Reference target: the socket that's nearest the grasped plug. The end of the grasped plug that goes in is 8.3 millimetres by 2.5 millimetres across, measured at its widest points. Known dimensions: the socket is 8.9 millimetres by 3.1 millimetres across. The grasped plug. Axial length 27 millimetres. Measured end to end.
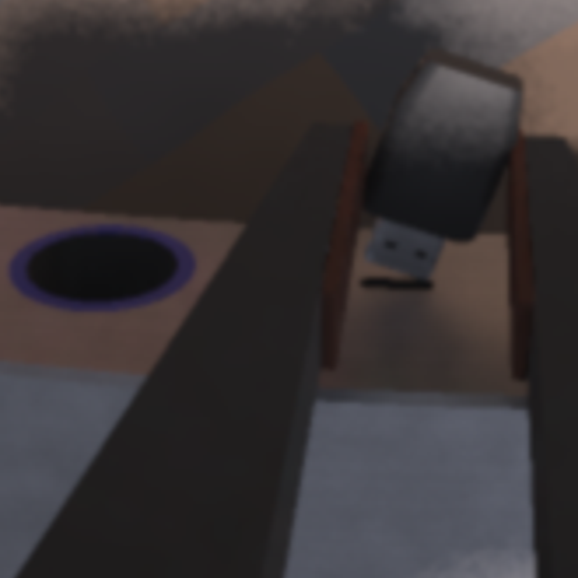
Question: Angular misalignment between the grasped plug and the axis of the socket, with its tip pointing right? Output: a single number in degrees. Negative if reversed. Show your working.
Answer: Tip at (396, 266)
20 mm back along its center line: (455, 122)
If it were straight, that would be at (399, 107)
The difference has a component of 56.0 px right
At about 9.08 px/mm, that's 56.0 / 9.08 = 6.2 mm
Its back end leans asin(6.2 / 20) = 18° that way, so its tip points left
Answer: -18
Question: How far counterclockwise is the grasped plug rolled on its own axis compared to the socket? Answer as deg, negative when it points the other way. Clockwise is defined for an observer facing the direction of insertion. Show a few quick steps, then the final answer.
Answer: Across its tip, its midline runs from (363, 255) to (430, 277)
Matched to the socket, that would run from (363, 255) to (430, 277)
So it's rolled about 0°
Answer: 0
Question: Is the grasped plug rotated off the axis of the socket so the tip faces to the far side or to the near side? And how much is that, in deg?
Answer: Far side, 5°
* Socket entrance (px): (397, 284)
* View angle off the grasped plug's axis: 59°
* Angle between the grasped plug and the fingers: 90°
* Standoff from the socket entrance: 2.3 mm
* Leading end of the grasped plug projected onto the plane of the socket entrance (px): (396, 284)
